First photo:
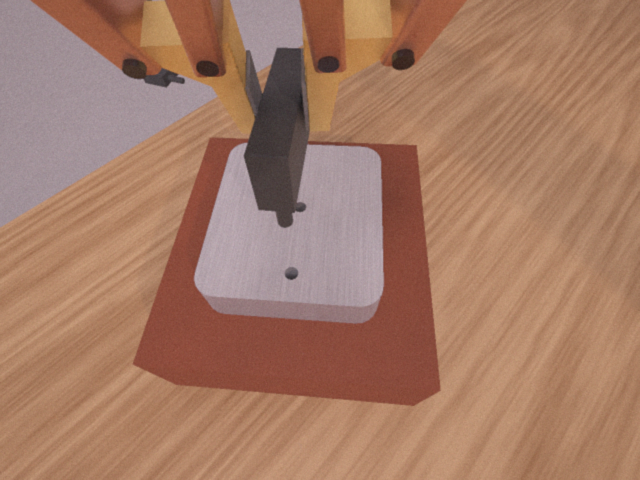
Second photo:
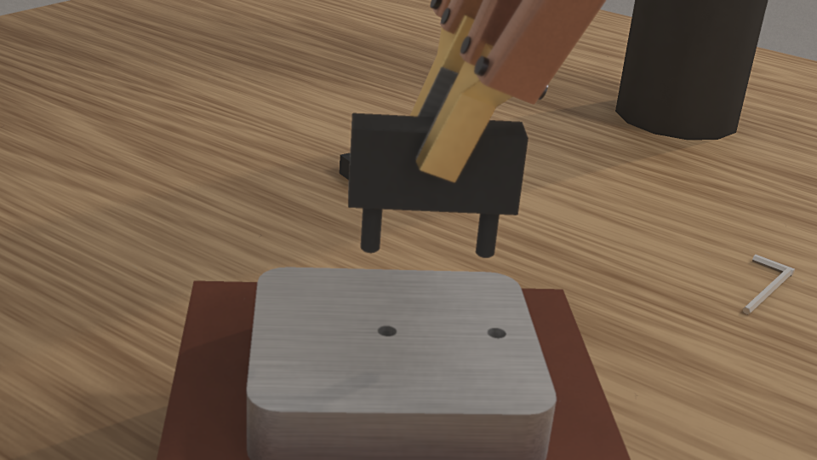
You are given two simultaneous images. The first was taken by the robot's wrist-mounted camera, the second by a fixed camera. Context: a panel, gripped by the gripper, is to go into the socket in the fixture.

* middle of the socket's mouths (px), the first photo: [296, 238]
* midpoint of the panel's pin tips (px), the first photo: [292, 185]
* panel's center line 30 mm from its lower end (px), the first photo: [284, 120]
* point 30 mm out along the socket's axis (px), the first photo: [289, 194]
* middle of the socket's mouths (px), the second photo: [442, 332]
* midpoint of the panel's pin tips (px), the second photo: [427, 252]
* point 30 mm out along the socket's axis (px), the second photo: [451, 242]
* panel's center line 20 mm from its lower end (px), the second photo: [433, 188]
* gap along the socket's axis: 0.027 m
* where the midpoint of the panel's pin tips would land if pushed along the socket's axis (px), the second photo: [420, 331]
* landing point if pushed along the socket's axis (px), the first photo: [297, 225]
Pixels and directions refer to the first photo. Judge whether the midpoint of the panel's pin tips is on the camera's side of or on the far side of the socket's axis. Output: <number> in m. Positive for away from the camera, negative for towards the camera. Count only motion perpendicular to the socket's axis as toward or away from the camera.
0.006
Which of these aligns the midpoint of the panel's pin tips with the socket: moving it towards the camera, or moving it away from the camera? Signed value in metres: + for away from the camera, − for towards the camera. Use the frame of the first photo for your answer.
-0.006
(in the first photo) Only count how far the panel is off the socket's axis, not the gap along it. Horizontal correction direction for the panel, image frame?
left
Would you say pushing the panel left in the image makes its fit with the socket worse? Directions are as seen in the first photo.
No
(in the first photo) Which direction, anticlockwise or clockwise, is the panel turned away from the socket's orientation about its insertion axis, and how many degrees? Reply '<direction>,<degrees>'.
clockwise,2
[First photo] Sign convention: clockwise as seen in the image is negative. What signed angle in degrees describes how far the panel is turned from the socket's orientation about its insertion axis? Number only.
-2
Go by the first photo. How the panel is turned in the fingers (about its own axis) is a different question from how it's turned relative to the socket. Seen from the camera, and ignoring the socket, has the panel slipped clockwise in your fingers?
Yes
